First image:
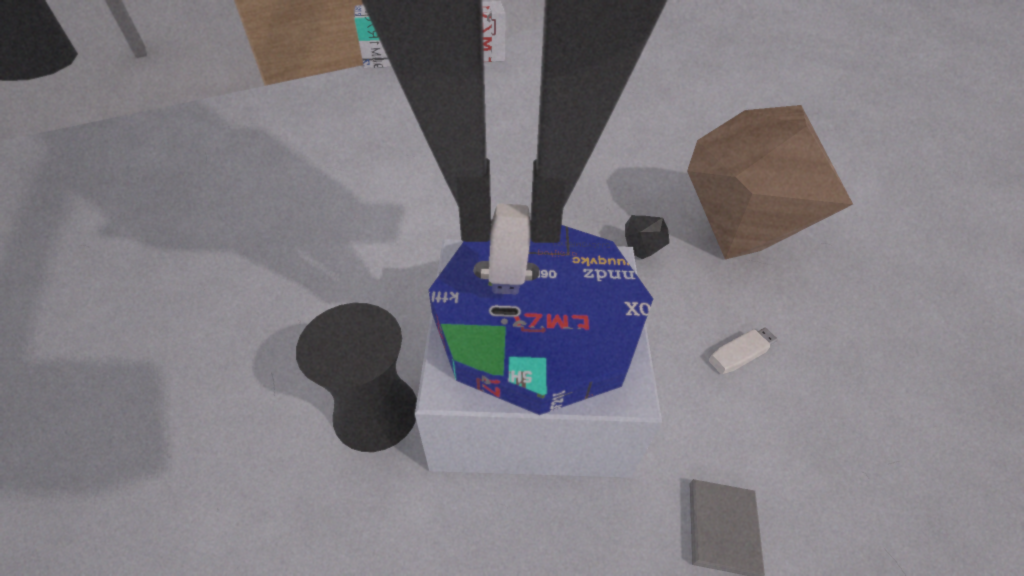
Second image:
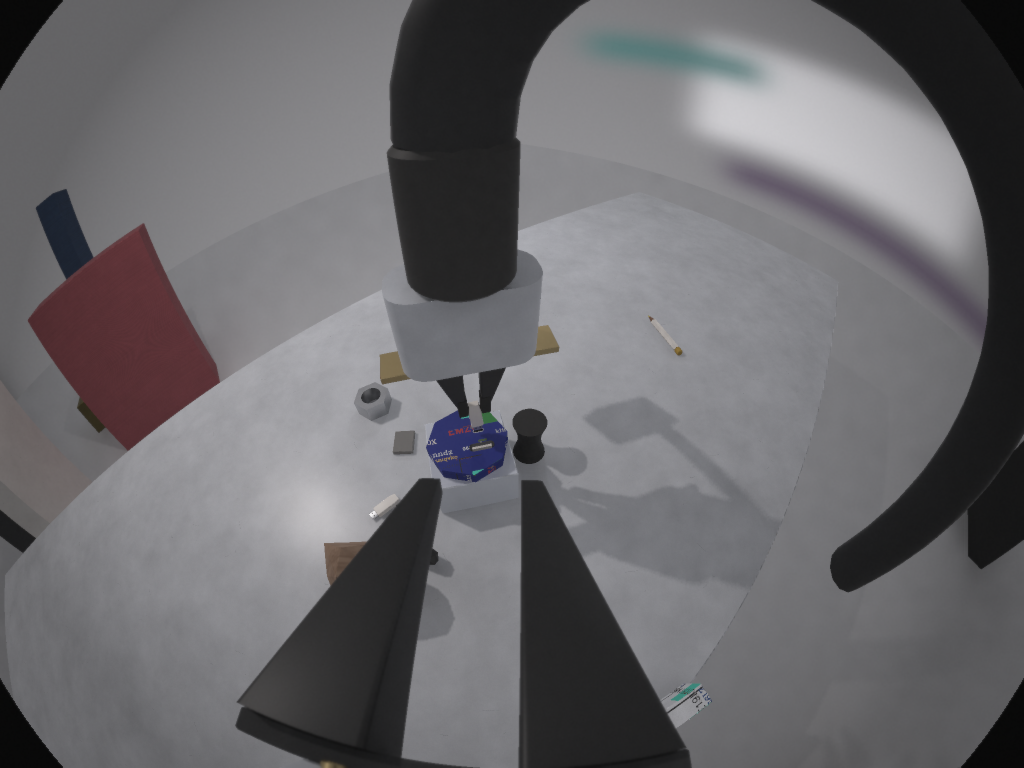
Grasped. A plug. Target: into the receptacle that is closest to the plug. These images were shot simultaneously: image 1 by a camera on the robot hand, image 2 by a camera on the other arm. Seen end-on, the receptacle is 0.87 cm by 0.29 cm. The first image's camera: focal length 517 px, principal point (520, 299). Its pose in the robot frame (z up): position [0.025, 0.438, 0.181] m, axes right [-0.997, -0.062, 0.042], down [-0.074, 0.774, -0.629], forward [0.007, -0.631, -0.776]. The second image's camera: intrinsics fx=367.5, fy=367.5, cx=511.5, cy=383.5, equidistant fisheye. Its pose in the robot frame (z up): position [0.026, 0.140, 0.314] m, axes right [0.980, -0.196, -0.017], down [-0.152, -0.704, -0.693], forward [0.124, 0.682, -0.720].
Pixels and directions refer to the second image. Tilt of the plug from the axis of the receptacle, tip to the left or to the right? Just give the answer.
Right
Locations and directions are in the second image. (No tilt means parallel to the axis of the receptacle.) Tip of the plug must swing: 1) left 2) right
1
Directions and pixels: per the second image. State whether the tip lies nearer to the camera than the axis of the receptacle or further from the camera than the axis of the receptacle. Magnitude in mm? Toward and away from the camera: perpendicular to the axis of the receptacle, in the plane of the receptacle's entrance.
Nearer, 3.0 mm
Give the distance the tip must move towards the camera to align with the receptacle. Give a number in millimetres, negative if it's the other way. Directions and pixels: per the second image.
-3.0
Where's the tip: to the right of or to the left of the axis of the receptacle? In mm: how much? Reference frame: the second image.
Right, 0.3 mm
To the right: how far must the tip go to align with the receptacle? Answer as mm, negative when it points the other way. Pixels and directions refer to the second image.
-0.3
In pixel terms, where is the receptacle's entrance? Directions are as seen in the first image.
(504, 311)
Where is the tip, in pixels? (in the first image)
(505, 291)
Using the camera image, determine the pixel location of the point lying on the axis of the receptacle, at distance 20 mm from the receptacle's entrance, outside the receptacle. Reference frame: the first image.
(506, 268)
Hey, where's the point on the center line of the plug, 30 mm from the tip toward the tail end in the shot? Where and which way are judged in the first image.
(511, 220)
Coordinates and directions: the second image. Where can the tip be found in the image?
(478, 428)
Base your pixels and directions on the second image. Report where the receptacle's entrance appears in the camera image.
(478, 430)
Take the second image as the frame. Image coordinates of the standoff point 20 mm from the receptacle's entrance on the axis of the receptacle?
(476, 416)
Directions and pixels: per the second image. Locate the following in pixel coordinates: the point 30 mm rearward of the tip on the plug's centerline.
(473, 406)
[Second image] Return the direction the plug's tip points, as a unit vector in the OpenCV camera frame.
[0.06, 0.70, 0.71]
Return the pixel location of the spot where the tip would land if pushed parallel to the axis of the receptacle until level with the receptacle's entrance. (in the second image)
(478, 433)
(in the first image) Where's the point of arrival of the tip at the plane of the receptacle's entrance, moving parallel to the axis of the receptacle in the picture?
(505, 303)
